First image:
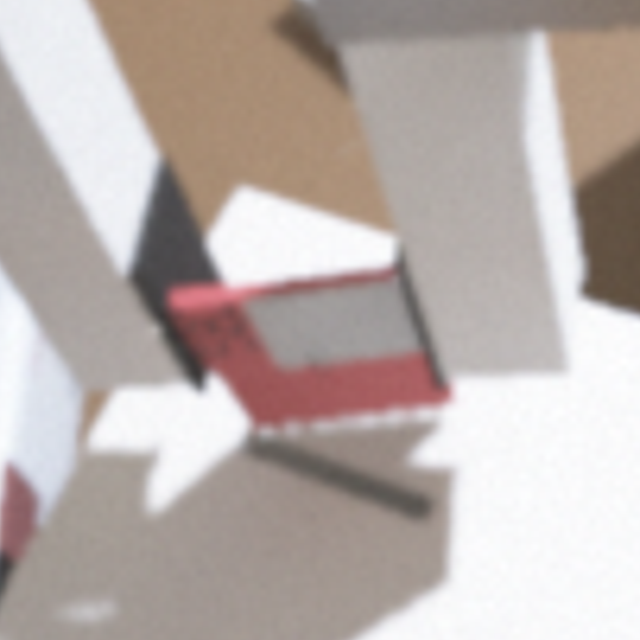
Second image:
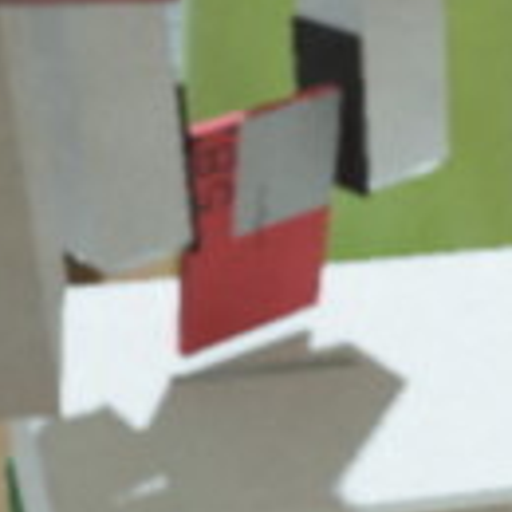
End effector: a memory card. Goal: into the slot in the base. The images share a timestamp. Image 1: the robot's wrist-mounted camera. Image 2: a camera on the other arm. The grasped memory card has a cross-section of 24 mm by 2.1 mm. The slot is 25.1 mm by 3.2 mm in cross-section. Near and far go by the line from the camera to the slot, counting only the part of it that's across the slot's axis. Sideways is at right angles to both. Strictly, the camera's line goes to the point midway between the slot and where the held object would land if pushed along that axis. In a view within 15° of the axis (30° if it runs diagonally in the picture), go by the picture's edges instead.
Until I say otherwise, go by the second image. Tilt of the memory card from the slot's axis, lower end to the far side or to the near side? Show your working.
If it were straight, the memory card would be seen about 64° from end-on
It's seen about 58° from end-on
Its rear end leans 64 - 58 = 6° to the near side, so its lower end points to the far side
Answer: Far side
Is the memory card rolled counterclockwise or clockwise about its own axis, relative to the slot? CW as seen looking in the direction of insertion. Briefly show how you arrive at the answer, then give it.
Across its lower end, its midline runs from [179, 358] to [315, 303]
Matched to the slot, that would run from [160, 336] to [336, 324]
So it's rolled about 28° counterclockwise
Answer: Counterclockwise
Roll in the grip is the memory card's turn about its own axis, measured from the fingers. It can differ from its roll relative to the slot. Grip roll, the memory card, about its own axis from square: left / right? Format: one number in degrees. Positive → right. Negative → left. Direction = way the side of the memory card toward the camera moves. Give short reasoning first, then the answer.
Across its lower end, its midline runs from [179, 358] to [315, 303]
Square in the fingers, that would run from [172, 353] to [322, 308]
So it's rolled about 7° right
Answer: 7
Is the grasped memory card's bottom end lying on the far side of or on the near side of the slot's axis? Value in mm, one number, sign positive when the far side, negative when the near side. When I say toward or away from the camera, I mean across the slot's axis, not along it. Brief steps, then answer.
The second image: lower end at [249, 330], slot at [263, 369]
The first image: lower end at [354, 410], slot at [332, 474]
Let g be the gap along the axis, d the offset away from the second image's camera, and s the offset to the right in the second image
s ≈ -1.9 mm
In the second image it looks 5.3 mm out along the axis: 0.89 g + 0.45 d = 5.3
In the first image it looks 5.2 mm across the axis (right is positive): 0.88 d + 0.48 s = 5.2
Solving: g = 2.4 mm, d = 6.9 mm
Answer: 6.9
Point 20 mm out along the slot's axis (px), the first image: [295, 387]
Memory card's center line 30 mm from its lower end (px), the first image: [295, 294]
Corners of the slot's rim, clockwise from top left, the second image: [166, 373], [352, 355], [359, 365], [170, 384]
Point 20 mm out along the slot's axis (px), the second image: [264, 227]
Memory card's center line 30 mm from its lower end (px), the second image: [264, 123]
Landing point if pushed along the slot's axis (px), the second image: [249, 346]
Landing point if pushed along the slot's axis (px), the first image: [358, 420]
